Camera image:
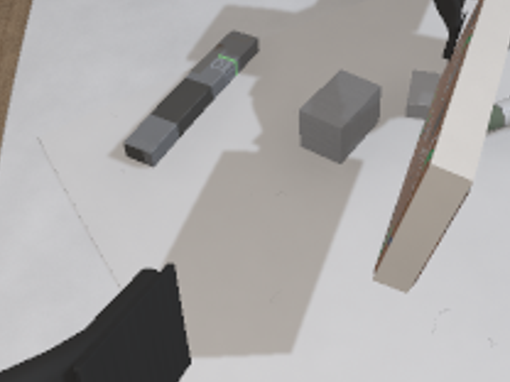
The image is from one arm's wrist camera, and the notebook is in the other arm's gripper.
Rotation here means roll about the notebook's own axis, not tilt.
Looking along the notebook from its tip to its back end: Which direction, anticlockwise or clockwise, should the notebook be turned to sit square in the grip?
anticlockwise
